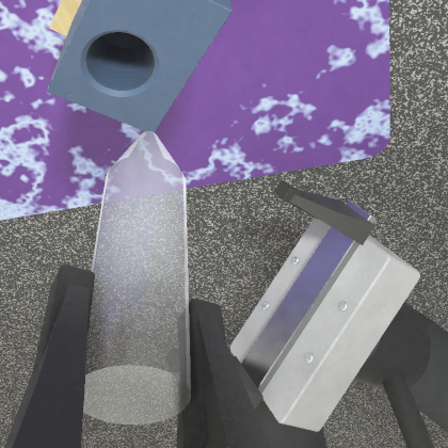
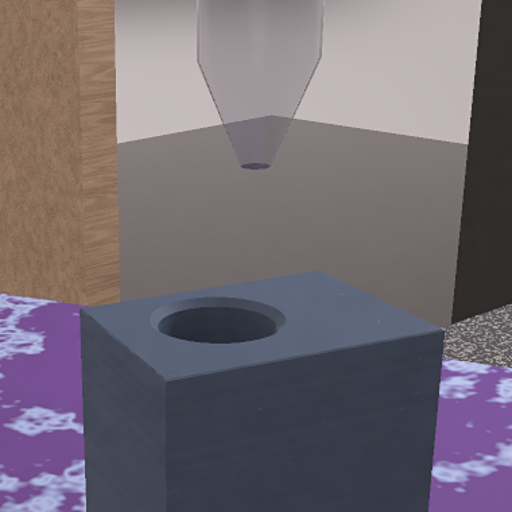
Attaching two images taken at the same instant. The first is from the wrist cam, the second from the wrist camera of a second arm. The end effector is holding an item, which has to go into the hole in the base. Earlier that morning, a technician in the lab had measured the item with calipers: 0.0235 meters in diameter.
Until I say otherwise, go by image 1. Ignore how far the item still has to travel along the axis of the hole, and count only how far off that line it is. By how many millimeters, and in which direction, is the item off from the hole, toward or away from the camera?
3.6 mm away from the camera
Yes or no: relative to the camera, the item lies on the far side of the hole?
Yes
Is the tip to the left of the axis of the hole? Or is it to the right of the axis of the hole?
Right
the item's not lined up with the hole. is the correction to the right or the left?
to the left
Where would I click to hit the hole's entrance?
(120,64)
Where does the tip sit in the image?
(148,138)
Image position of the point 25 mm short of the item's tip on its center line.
(144,194)
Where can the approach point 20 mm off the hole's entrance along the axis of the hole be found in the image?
(114,95)
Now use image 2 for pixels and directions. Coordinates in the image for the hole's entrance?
(217,318)
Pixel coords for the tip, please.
(255,166)
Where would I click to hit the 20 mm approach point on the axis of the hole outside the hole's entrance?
(218,232)
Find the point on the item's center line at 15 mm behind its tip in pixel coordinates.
(257,90)
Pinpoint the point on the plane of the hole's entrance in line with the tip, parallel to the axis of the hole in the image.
(251,337)
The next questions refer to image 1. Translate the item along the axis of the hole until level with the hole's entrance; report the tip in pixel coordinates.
(152,76)
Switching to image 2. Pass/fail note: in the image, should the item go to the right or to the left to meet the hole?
To the left
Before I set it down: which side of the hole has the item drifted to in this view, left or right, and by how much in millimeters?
Right, 7.3 millimeters
